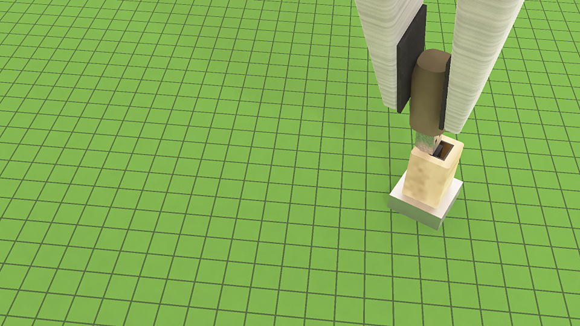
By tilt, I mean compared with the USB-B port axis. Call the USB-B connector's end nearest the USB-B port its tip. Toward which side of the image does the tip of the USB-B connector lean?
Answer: Right

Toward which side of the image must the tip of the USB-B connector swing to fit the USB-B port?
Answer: Left

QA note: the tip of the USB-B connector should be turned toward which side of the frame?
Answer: Left

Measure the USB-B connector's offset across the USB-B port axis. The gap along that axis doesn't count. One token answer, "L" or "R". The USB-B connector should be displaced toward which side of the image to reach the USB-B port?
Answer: R

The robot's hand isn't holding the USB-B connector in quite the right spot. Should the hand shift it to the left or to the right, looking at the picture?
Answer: It should shift it to the right.

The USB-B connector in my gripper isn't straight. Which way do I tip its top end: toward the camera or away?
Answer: Away from the camera.

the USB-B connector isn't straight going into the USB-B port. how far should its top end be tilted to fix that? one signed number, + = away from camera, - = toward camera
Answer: +8°
